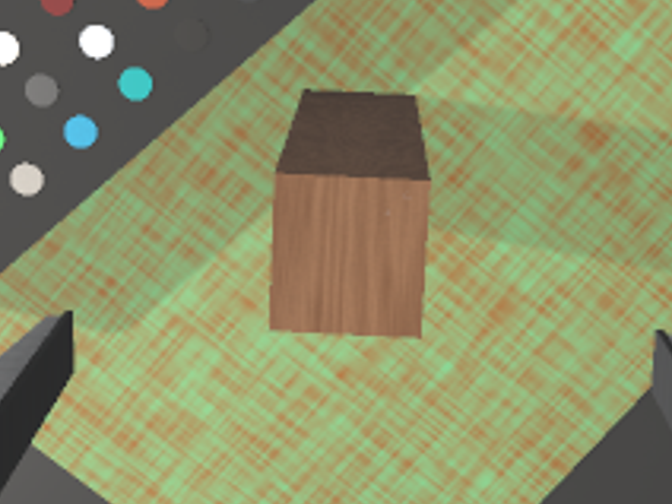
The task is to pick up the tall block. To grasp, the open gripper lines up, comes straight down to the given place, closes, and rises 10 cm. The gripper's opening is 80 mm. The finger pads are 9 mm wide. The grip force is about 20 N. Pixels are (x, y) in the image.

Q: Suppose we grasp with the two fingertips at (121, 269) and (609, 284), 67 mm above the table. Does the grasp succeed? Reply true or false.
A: false
